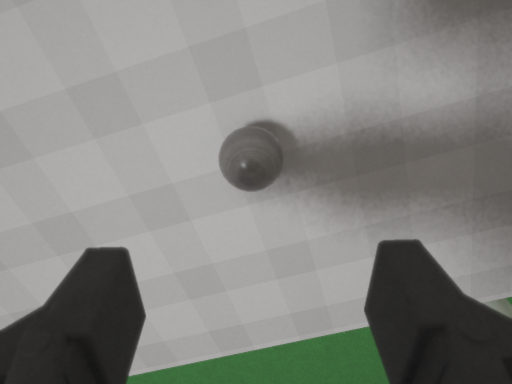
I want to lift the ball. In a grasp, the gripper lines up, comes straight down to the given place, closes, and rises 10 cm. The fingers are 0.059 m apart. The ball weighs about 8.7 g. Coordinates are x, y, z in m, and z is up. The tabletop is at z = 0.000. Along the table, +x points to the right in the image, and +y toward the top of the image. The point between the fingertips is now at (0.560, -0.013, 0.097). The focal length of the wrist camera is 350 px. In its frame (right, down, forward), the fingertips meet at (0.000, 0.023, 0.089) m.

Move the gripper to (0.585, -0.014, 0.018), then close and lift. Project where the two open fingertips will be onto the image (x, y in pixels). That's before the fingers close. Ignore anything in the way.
(242, 152) and (373, 149)

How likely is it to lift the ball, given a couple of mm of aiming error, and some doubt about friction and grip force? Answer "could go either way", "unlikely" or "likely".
unlikely
